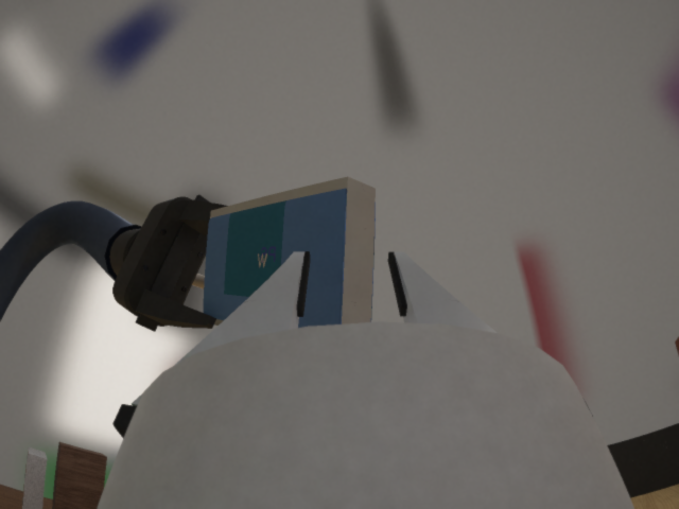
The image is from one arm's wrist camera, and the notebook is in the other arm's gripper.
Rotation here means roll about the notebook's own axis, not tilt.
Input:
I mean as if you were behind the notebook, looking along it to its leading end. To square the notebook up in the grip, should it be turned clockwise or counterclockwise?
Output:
counterclockwise
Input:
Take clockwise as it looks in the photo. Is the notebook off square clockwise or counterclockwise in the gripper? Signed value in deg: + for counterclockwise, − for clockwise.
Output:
22.3
